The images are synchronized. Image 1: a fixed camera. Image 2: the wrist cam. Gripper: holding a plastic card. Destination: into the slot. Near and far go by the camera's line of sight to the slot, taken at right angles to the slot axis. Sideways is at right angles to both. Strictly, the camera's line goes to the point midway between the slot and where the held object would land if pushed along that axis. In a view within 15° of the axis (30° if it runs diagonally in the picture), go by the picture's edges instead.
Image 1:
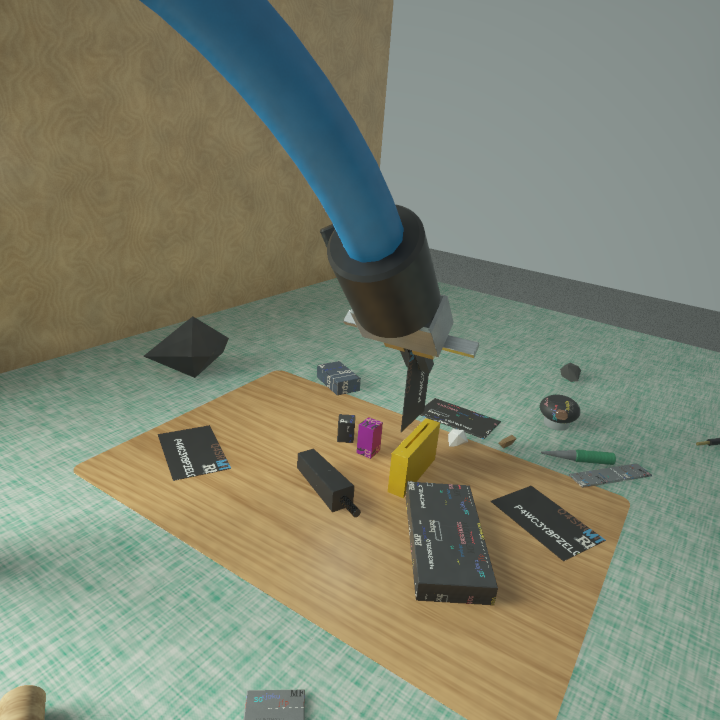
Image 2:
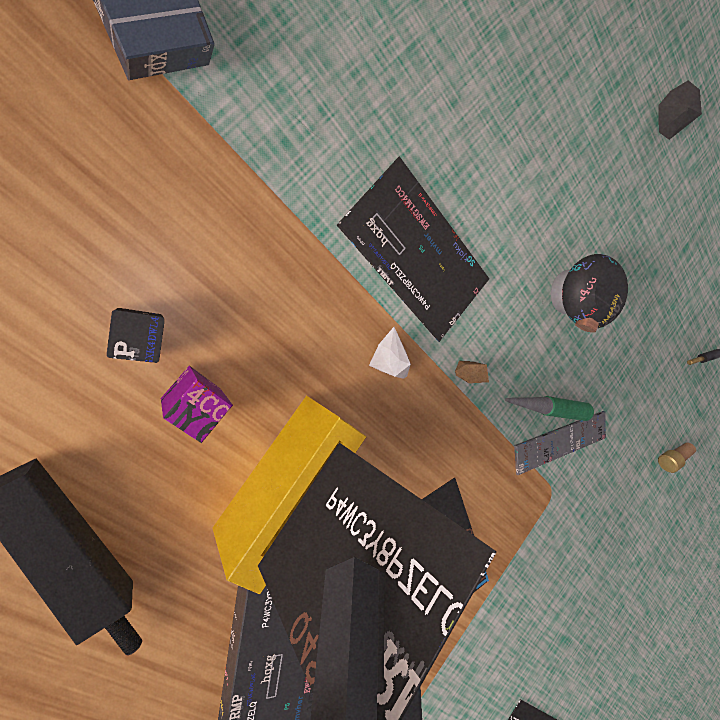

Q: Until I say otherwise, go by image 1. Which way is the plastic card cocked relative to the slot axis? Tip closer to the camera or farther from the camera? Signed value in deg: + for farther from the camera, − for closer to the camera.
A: -2
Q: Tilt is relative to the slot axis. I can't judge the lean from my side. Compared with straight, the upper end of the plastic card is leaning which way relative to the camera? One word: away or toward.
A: away
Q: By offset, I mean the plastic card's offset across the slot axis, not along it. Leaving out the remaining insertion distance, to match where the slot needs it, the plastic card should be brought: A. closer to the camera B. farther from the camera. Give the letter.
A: A
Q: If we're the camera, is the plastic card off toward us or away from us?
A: away from us
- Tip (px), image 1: [412, 421]
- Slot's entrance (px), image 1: [417, 435]
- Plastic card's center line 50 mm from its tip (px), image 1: [418, 373]
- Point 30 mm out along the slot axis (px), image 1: [421, 407]
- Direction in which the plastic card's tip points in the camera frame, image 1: [-0.07, 0.93, 0.37]
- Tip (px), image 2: [300, 502]
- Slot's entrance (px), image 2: [303, 497]
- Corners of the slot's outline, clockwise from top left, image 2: [339, 440], [343, 443], [265, 557], [260, 555]
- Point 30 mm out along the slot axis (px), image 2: [329, 533]
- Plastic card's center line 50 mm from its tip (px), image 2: [356, 573]
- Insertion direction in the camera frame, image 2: [-0.43, -0.14, 0.89]
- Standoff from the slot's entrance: 12.5 mm
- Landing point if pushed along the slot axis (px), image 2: [290, 489]
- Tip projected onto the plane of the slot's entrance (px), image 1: [411, 432]
